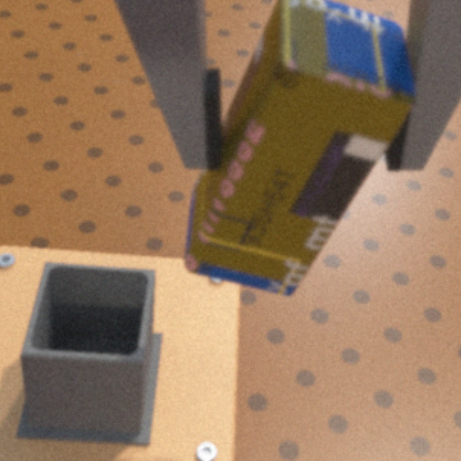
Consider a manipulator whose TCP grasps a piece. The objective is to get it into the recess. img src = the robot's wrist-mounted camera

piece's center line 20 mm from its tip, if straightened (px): [254, 149]
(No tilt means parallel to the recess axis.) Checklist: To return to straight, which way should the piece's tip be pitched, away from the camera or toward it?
The tip should be pitched 2° toward the camera.
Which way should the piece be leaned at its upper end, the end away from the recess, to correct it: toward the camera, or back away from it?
Back away from it
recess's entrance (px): [91, 308]
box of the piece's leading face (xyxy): [182, 184, 296, 298]
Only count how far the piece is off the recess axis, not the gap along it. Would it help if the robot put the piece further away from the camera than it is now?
Yes
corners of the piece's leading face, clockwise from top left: [192, 184], [294, 211], [296, 298], [182, 271]
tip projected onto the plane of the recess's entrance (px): [227, 344]
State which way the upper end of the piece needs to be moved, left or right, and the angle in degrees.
Left, 14 degrees
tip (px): [242, 239]
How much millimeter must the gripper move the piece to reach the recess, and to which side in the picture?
26 mm to the left
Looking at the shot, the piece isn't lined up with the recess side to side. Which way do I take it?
Left
